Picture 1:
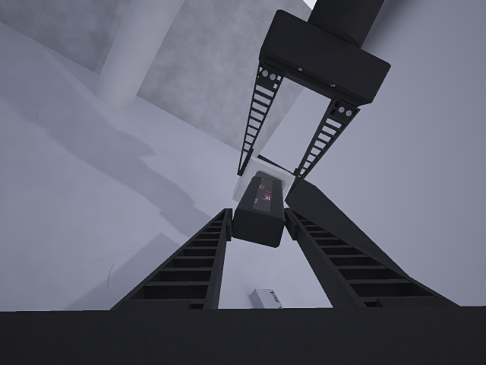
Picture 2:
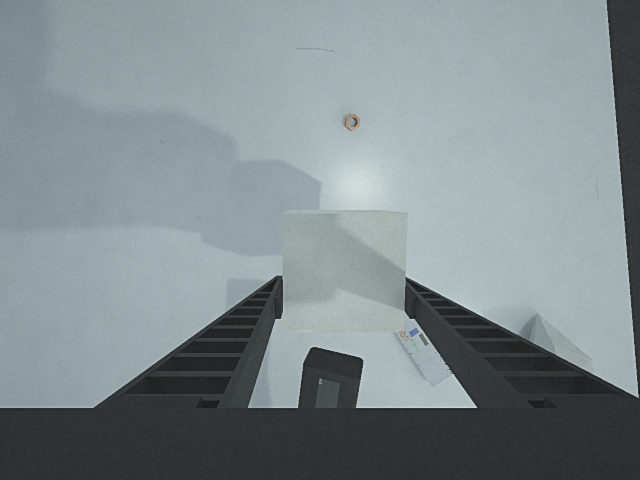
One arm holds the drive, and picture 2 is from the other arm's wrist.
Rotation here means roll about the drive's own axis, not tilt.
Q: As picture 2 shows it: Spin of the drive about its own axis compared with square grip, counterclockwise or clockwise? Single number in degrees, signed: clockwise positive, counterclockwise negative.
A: -11
